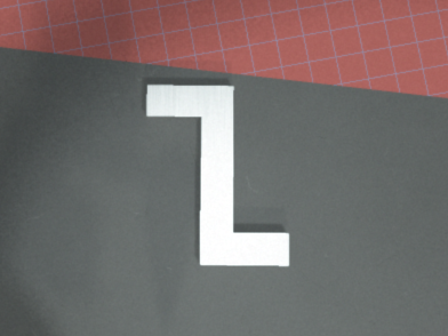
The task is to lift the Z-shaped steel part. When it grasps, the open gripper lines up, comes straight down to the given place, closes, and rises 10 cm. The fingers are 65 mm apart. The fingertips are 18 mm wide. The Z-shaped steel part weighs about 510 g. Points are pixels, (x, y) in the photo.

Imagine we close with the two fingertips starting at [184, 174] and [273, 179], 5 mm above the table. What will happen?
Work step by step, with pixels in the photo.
Way in: clear.
The fingers overlap it by 9 mm from their tips.
Width at the pads: 22 mm
Once gripped, the pads press on it head-on.
Weight: about 510 g
Center of mass: [216, 175], 1 mm horizontally from the middle of where it's gripped
The pads can hold that.
Answer: It's held firmly, and lifts cleanly.
